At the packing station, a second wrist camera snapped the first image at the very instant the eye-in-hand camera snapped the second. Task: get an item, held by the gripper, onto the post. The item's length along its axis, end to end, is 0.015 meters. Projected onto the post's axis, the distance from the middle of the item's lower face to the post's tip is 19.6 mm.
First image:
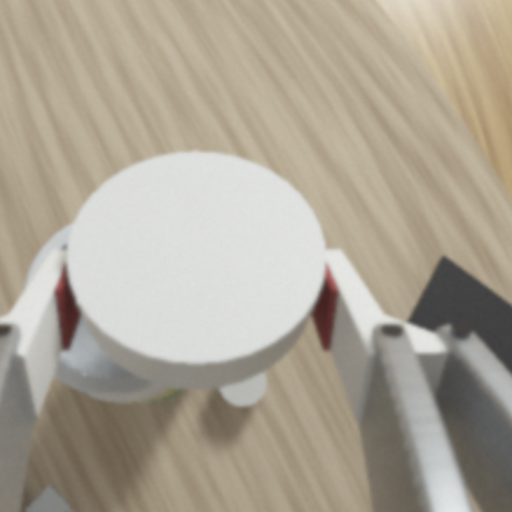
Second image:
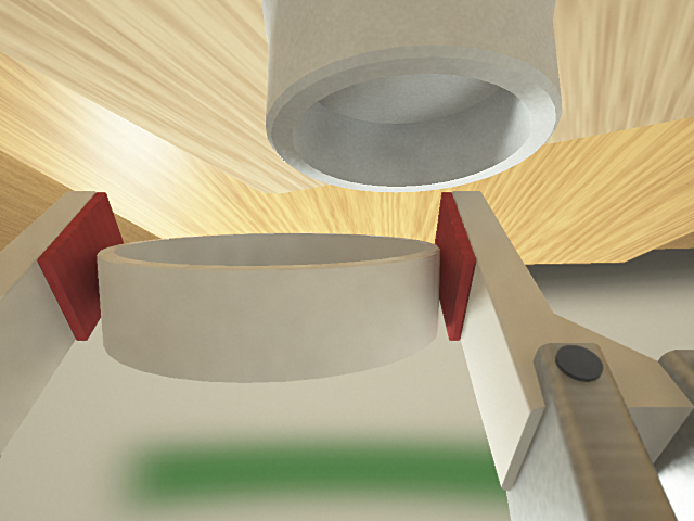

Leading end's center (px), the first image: (196, 278)
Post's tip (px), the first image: (110, 301)
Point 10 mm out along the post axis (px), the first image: (104, 294)
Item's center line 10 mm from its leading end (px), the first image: (196, 255)
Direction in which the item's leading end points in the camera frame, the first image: [0.00, 0.54, 0.84]
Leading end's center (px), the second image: (277, 244)
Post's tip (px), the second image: (408, 143)
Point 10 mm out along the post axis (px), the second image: (409, 192)
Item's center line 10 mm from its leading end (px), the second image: (278, 296)
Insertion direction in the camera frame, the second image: [0.00, -0.98, 0.22]
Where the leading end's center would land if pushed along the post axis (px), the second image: (280, 148)
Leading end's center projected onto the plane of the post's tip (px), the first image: (196, 293)
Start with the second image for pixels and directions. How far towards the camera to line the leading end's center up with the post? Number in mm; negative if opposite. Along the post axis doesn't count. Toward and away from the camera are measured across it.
2.3
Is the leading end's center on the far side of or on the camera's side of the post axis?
Far side
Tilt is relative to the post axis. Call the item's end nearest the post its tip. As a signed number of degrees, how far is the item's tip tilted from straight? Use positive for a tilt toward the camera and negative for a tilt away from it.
+20°
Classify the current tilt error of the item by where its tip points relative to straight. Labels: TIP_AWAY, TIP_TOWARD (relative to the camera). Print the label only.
TIP_TOWARD
